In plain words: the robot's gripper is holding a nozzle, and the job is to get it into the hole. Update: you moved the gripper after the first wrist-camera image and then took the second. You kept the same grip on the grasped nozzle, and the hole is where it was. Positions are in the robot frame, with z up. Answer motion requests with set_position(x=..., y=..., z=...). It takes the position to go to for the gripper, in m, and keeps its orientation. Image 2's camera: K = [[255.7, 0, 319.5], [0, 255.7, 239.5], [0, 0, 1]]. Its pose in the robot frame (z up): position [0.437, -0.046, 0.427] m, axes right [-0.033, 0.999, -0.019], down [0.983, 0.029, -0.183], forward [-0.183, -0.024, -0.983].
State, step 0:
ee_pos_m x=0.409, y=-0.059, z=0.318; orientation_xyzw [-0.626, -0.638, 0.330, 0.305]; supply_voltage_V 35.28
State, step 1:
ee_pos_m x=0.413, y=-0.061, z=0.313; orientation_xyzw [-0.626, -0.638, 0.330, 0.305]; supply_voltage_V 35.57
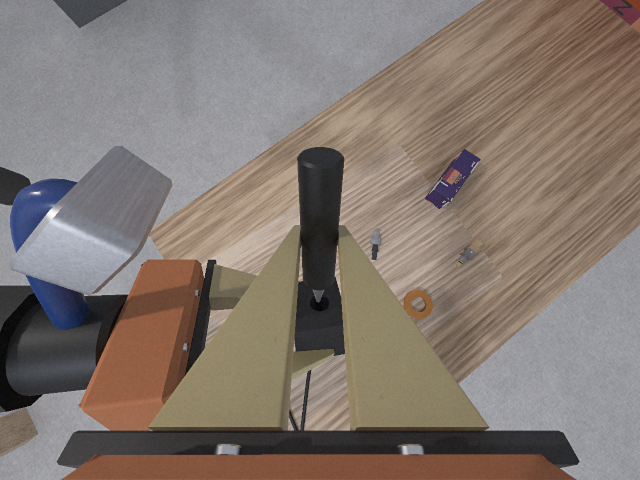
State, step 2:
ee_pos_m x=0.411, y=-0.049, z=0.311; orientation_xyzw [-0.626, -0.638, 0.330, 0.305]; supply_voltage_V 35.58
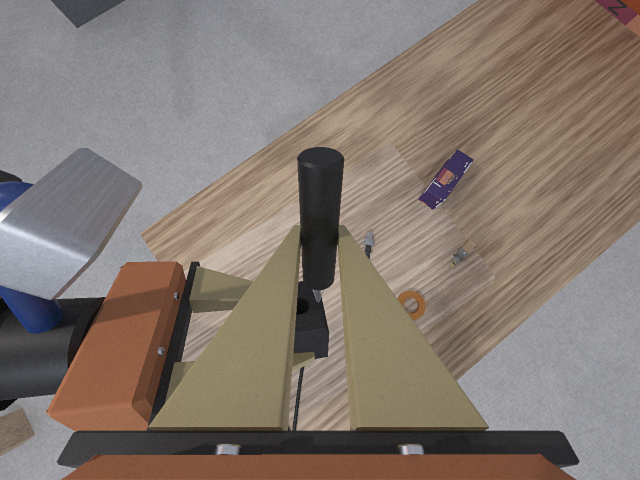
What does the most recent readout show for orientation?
[-0.626, -0.638, 0.330, 0.305]

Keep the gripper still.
set_position(x=0.411, y=-0.049, z=0.311)
